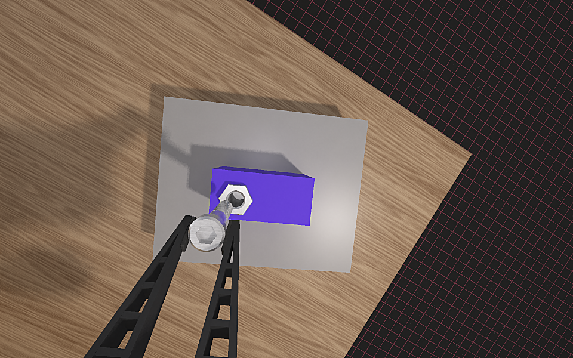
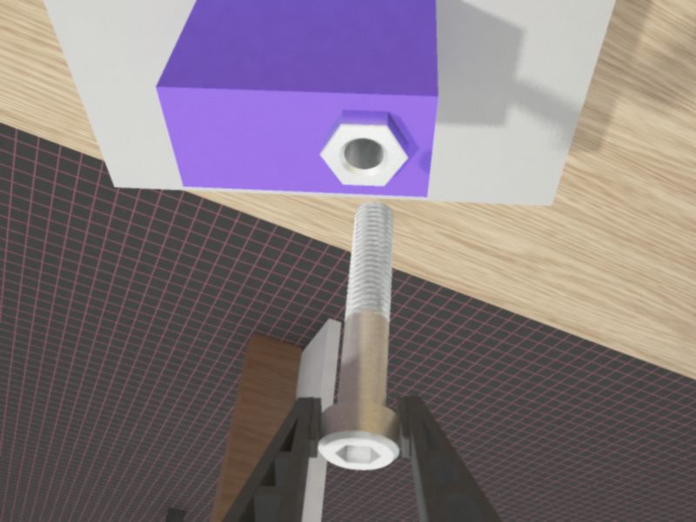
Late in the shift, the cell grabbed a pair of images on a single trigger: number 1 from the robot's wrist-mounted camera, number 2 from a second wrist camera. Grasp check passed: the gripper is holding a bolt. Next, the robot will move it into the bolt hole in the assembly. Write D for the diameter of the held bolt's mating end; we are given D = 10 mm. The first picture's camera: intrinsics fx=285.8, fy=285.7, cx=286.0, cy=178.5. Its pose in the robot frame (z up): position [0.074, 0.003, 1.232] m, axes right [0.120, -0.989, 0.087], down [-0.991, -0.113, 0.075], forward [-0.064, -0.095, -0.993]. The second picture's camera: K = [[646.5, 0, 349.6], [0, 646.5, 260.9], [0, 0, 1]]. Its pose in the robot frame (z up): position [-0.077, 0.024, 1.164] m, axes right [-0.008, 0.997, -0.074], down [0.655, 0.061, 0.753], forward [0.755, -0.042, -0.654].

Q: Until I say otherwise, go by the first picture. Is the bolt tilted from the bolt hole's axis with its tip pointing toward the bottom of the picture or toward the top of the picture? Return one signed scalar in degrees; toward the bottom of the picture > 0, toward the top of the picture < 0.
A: 0

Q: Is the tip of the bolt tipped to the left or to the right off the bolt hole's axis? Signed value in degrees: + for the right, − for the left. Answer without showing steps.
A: 0

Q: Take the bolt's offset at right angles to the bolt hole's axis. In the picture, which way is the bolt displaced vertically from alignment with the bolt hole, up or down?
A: Down

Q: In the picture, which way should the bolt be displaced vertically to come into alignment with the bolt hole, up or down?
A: Up
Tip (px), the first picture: [225, 207]
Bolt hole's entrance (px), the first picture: [235, 199]
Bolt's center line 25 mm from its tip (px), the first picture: [219, 215]
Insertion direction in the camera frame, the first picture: [-0.09, -0.07, 0.99]
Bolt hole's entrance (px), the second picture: [363, 157]
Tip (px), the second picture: [374, 214]
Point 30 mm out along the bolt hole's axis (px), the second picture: [356, 234]
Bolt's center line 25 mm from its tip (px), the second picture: [369, 291]
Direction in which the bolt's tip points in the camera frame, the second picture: [0.07, -0.75, 0.65]
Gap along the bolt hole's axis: 24.5 mm
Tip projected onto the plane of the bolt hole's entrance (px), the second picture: [379, 152]
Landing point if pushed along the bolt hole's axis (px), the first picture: [229, 202]

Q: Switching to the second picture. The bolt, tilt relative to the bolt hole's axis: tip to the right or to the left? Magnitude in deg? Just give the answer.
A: 0°

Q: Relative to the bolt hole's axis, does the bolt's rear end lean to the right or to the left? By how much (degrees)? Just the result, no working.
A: 0°
